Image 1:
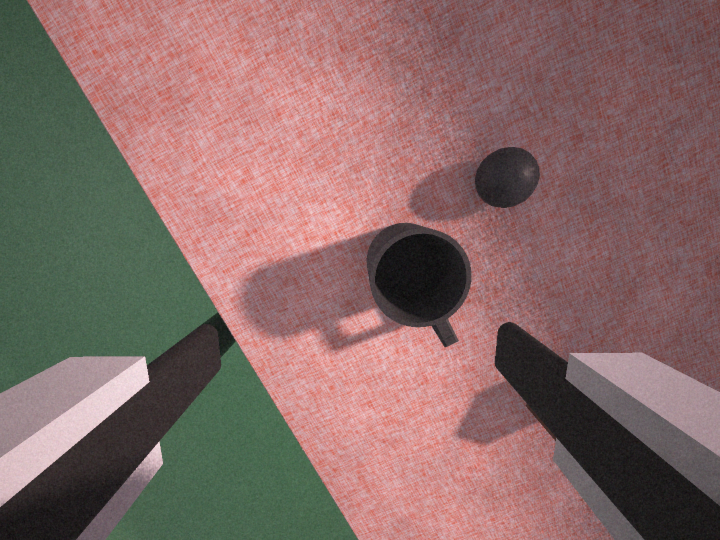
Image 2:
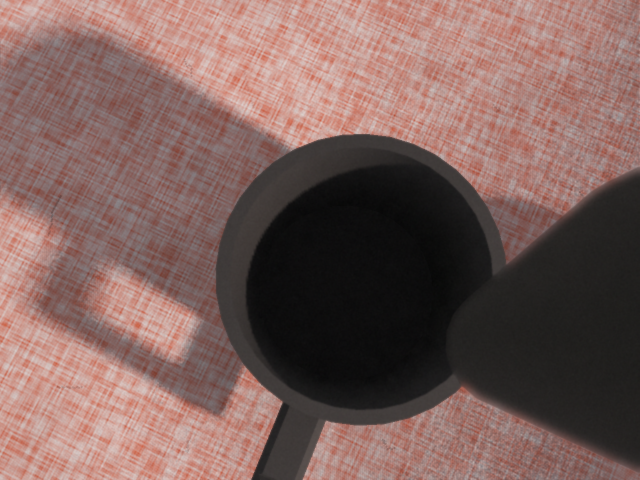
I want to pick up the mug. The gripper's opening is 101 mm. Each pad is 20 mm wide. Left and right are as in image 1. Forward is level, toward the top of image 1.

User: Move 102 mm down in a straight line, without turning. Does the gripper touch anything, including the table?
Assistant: No
